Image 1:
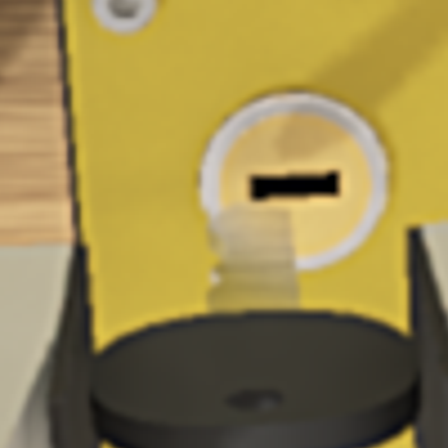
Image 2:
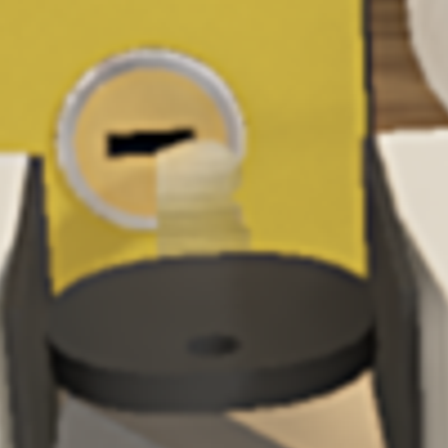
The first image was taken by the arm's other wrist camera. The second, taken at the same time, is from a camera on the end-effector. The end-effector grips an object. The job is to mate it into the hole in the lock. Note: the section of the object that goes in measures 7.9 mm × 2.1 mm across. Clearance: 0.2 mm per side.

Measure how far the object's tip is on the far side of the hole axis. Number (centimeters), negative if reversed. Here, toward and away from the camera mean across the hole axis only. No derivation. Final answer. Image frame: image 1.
0.0
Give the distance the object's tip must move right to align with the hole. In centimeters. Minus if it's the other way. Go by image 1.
0.5
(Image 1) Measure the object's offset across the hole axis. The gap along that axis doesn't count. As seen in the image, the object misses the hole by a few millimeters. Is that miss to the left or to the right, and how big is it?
To the left, 5 mm
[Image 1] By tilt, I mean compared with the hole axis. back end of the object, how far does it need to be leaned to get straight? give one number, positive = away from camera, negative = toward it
+3°
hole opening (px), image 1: (294, 185)
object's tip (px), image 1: (245, 213)
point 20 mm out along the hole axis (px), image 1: (303, 264)
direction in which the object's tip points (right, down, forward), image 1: [-0.01, -0.24, 0.97]
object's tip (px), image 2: (202, 152)
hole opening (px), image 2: (150, 143)
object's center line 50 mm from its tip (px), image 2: (214, 370)
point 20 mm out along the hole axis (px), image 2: (149, 203)
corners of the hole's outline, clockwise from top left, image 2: (104, 132), (195, 127), (196, 153), (106, 158)
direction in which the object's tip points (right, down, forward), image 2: [-0.01, -0.24, 0.97]
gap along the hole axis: 0.6 cm
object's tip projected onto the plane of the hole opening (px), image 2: (201, 136)
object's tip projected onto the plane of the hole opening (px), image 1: (244, 192)
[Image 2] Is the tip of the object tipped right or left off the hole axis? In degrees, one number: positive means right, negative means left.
0
